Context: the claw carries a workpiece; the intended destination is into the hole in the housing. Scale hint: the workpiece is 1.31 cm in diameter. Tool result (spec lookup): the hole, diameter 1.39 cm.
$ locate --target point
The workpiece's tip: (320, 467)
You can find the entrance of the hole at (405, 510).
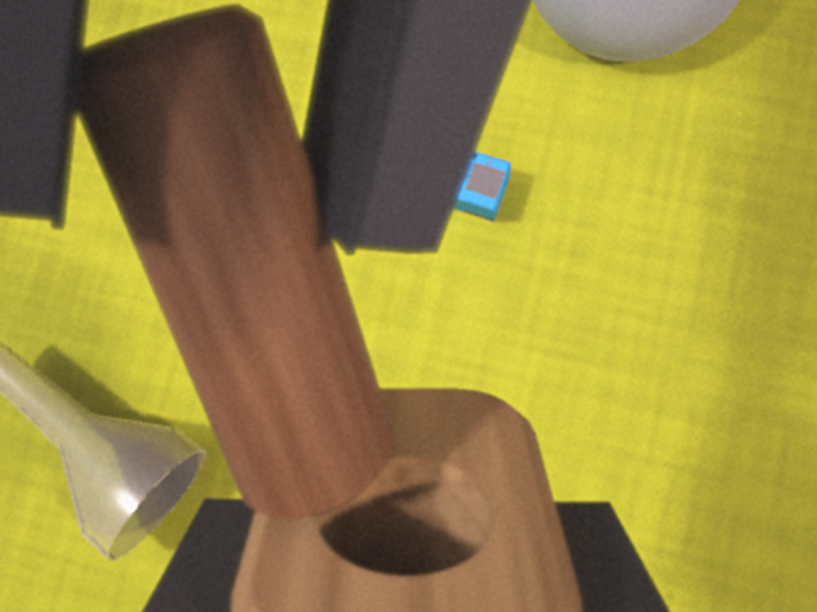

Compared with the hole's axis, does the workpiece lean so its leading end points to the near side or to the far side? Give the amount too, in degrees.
Far side, 4°

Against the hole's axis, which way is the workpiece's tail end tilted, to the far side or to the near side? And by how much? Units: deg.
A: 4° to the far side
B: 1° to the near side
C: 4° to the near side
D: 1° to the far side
C

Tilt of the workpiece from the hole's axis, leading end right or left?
Right

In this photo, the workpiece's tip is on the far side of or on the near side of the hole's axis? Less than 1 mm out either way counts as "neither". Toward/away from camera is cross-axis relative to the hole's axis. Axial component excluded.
Far side

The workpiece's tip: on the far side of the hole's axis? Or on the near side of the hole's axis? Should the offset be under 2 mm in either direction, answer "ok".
Far side

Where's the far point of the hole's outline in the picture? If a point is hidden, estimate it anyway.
(400, 457)

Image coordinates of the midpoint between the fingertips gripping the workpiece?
(198, 207)

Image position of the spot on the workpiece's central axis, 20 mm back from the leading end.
(239, 250)

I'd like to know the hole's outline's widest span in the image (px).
180 px

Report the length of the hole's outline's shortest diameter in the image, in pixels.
118 px

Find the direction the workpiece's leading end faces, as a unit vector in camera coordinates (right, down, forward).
[0.25, 0.89, 0.38]

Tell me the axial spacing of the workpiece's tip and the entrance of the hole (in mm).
1.5 mm

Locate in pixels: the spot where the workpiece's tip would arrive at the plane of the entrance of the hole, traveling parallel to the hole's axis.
(320, 483)

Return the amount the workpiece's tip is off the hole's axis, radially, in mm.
7.6 mm
